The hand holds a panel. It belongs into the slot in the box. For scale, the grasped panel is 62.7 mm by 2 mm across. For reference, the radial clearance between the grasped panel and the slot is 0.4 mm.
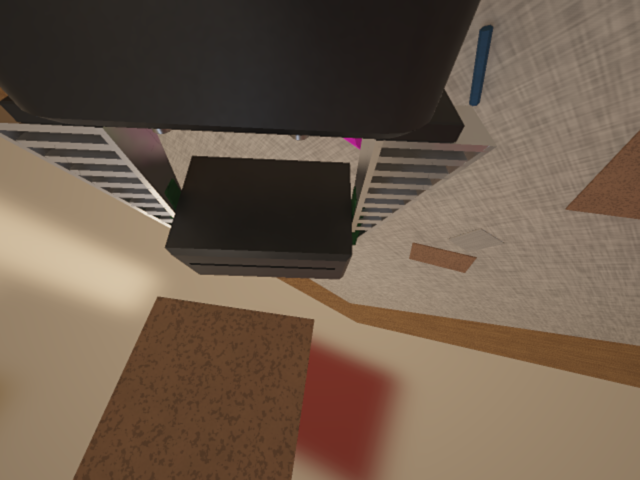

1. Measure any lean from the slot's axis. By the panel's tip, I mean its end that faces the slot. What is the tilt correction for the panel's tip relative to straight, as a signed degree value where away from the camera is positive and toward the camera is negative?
-4°

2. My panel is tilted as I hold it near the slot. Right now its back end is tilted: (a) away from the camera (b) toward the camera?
b

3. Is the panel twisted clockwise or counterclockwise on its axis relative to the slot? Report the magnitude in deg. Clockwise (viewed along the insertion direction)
Counterclockwise, 1°

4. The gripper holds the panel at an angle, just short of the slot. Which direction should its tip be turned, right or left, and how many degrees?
Left, 8 degrees

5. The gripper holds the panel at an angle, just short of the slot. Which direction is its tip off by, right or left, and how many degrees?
Right, 8 degrees

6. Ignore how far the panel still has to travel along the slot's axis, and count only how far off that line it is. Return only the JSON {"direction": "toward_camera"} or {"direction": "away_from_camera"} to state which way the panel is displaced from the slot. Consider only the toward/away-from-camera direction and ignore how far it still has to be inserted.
{"direction": "toward_camera"}

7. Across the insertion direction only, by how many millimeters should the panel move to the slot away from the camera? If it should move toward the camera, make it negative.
+2.2 mm
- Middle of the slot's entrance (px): (262, 266)
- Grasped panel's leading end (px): (235, 308)
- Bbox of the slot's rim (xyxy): [188, 262, 335, 270]
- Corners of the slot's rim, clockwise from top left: (188, 262), (335, 268), (334, 270), (191, 264)
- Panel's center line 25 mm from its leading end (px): (214, 380)
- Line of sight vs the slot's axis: 73°
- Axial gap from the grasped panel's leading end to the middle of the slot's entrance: 18.8 mm
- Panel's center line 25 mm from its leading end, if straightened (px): (224, 380)
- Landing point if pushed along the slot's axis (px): (242, 262)
